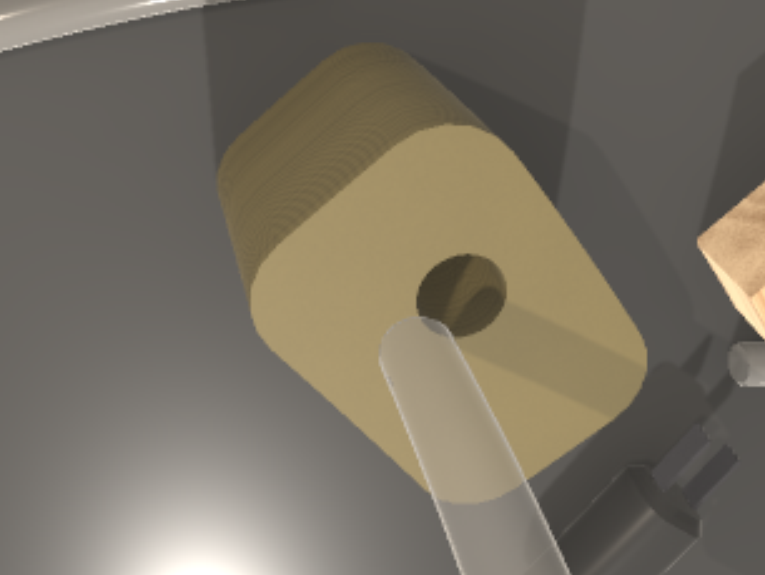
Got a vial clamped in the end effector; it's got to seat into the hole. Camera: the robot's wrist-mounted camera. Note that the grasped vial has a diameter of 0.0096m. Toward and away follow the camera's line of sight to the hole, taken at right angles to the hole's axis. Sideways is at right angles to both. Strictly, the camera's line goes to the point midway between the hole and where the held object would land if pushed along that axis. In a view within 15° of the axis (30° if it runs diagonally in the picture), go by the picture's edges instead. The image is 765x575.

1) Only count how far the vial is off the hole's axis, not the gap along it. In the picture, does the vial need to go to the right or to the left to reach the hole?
It needs to go to the right.

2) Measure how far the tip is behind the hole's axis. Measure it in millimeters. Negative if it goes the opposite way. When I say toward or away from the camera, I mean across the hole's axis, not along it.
-8

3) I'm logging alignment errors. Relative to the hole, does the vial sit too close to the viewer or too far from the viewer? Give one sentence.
It sits too close to the viewer.

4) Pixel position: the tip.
[414, 346]

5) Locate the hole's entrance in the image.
[462, 296]

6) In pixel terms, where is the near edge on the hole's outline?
[442, 260]

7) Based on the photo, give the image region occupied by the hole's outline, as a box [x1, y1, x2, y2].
[416, 254, 506, 337]

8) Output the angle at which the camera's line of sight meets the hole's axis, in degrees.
35°

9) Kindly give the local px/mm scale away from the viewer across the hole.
5.9

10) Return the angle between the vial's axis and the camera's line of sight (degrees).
37°

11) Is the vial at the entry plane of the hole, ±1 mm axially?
No

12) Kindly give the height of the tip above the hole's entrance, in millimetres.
16 mm

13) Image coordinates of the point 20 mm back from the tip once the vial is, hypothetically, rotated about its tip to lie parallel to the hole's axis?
[462, 449]

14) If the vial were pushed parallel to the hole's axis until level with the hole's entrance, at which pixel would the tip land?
[383, 284]
